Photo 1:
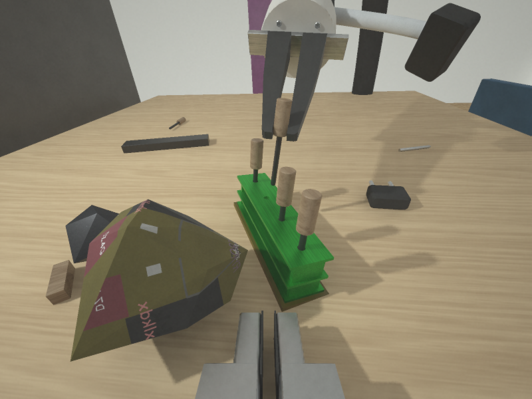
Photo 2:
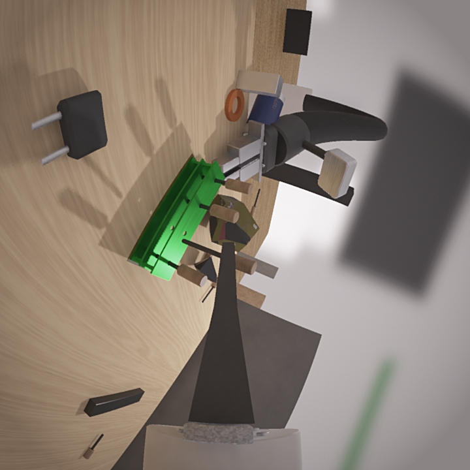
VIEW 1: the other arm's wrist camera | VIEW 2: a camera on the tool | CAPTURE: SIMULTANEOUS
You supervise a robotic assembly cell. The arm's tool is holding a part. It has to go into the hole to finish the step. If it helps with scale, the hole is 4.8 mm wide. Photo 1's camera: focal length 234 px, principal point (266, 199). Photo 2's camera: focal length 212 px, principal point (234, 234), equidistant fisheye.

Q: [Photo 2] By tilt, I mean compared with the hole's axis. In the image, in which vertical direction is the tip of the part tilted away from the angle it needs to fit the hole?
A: Down
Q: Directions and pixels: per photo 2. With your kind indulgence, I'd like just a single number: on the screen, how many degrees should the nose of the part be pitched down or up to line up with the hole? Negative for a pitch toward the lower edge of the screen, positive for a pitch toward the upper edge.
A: +2°
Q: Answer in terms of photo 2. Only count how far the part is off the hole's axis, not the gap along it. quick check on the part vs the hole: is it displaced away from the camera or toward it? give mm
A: toward the camera, 9 mm
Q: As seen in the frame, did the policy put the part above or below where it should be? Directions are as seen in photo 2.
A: Below
